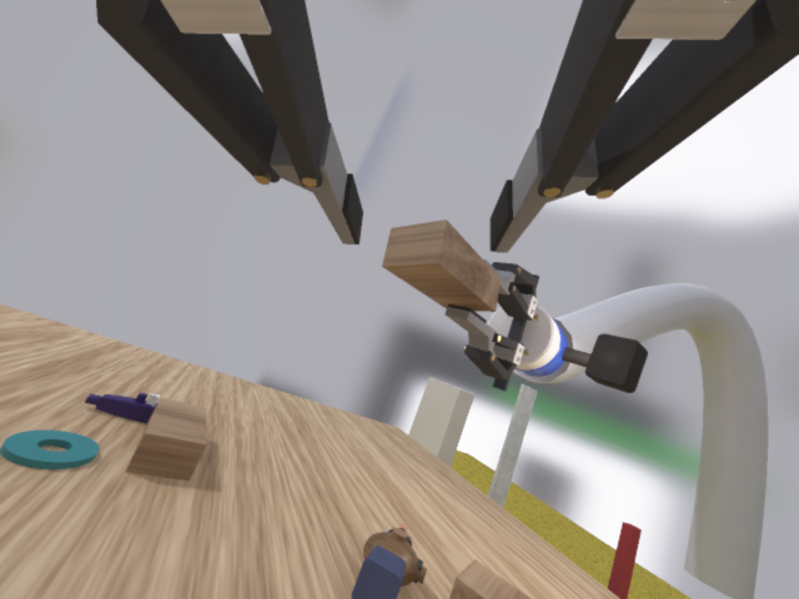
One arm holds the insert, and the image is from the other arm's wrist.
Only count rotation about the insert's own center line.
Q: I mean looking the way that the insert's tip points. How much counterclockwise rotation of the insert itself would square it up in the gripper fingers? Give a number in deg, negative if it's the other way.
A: 9
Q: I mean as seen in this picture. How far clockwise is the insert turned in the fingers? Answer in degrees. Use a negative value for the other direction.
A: -9
